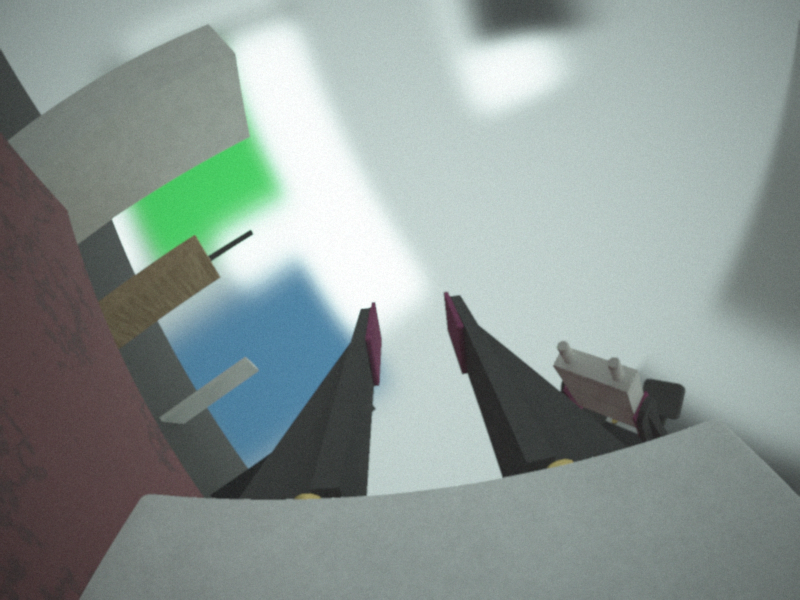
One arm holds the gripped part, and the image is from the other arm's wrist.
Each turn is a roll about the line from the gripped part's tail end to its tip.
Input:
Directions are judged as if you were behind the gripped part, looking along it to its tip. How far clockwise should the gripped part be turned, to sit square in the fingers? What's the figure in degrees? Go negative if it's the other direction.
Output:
-1
